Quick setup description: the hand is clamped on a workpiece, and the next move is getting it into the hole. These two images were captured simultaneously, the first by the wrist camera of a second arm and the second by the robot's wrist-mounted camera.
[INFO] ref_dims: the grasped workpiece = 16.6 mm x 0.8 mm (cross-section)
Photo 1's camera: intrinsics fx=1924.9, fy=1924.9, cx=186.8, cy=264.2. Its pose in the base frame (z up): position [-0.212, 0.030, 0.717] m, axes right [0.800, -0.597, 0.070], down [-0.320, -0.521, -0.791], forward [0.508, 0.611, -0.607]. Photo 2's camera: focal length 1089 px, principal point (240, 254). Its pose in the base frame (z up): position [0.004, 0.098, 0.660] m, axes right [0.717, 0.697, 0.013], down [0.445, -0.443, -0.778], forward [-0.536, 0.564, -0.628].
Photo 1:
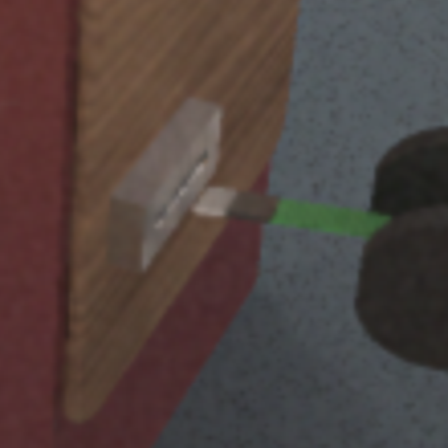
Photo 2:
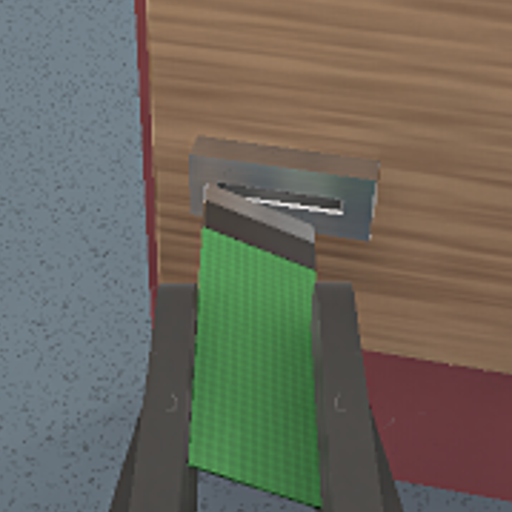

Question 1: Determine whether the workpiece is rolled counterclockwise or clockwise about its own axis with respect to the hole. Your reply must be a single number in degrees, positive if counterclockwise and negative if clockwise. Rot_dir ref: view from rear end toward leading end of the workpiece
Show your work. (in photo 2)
Across its leading end, its midline runs from (205, 184) to (312, 227)
Matched to the hole, that would run from (200, 205) to (319, 207)
So it's rolled about 25° clockwise
=> -25

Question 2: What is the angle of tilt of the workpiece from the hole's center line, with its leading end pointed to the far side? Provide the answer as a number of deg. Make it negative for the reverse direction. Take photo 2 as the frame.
3

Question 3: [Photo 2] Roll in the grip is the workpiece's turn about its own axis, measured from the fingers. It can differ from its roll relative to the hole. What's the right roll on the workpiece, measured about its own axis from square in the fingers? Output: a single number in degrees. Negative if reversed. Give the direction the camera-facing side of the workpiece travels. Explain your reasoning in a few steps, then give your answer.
Across its leading end, its midline runs from (205, 184) to (312, 227)
Square in the fingers, that would run from (200, 206) to (319, 206)
So it's rolled about 27° right
=> 27

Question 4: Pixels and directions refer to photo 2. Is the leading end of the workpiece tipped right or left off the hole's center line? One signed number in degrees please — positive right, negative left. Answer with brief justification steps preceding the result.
Leading end at (259, 206)
30 mm back along its center line: (260, 355)
If it were straight, that would be at (206, 351)
The difference has a component of 52.0 px right
At about 8.44 px/mm, that's 52.0 / 8.44 = 6.2 mm
Its rear end leans asin(6.2 / 30) = 12° that way, so its leading end points left
=> -12
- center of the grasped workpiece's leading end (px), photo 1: (201, 198)
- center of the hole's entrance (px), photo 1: (182, 187)
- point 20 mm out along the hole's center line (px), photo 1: (324, 228)
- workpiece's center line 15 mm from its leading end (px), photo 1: (314, 216)
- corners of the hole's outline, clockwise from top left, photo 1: (207, 148), (206, 160), (156, 228), (157, 216)
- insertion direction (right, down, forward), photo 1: [-0.92, -0.28, 0.26]
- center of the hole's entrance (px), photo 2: (279, 198)
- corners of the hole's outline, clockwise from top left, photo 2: (218, 183), (341, 201), (340, 212), (218, 194)
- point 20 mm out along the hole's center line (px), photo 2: (248, 287)
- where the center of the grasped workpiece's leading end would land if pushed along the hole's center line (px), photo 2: (265, 192)
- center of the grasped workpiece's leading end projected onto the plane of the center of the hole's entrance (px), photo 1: (177, 191)
